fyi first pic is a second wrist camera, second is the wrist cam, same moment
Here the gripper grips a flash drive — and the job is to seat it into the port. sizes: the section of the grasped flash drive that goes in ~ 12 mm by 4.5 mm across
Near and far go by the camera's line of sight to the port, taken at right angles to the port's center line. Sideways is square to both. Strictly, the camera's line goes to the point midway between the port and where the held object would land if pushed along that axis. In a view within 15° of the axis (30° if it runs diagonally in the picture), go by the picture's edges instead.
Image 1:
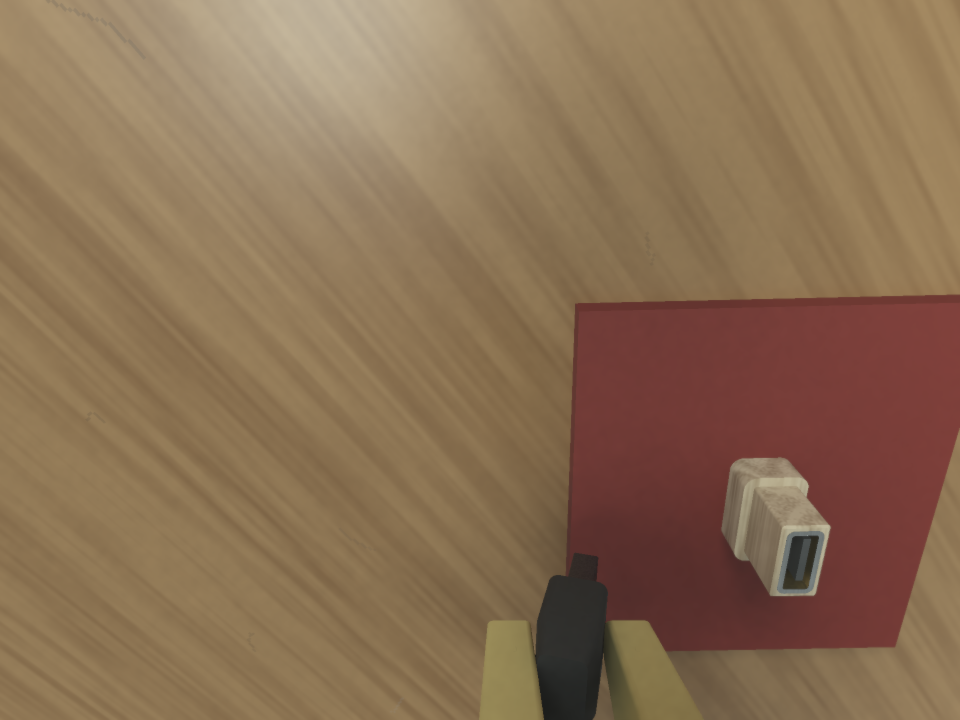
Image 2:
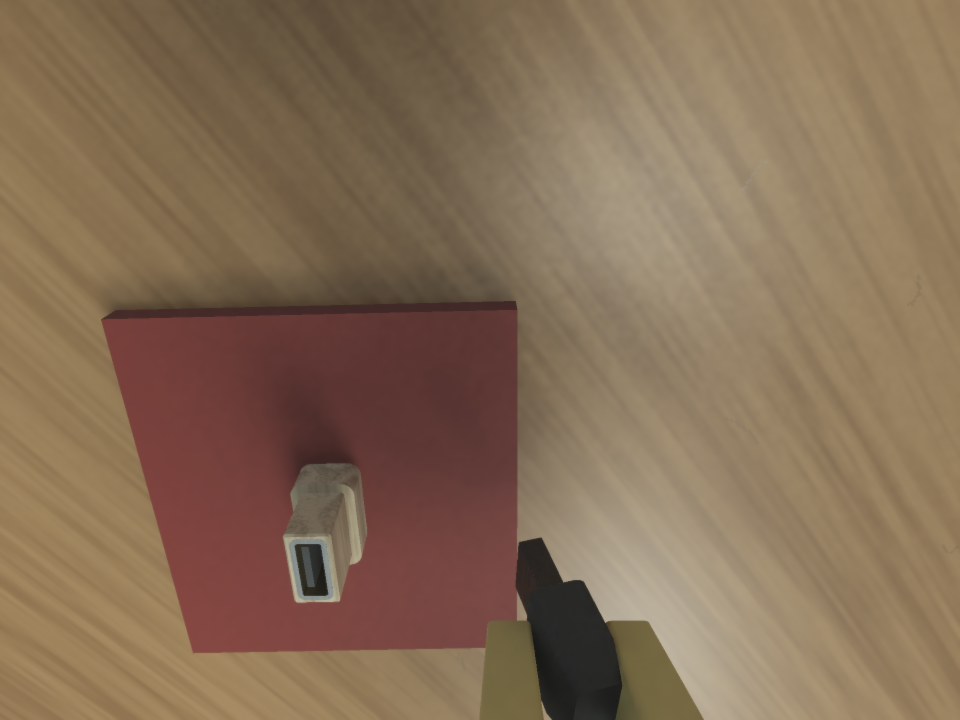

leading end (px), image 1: (584, 582)
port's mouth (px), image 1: (800, 562)
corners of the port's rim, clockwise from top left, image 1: (792, 535), (819, 535), (807, 589), (781, 589)
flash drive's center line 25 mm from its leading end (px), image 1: (564, 676)
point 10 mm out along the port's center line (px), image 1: (827, 602)
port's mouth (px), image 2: (311, 570)
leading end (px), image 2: (527, 561)
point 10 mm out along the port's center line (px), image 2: (298, 611)
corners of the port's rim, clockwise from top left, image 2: (294, 544), (320, 543), (328, 595), (303, 595)
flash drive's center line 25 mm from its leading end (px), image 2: (584, 688)
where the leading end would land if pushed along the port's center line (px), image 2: (527, 556)
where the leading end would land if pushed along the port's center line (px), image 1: (583, 577)

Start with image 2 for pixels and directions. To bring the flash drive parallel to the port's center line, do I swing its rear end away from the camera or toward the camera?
toward

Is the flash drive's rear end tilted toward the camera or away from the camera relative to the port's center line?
away

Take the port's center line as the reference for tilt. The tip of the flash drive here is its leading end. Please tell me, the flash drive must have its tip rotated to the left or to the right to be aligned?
To the right.

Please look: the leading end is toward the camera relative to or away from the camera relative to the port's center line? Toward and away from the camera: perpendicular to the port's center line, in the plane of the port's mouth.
toward

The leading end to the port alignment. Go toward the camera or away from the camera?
away

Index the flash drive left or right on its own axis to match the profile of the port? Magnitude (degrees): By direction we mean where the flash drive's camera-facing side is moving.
left, 1.4°
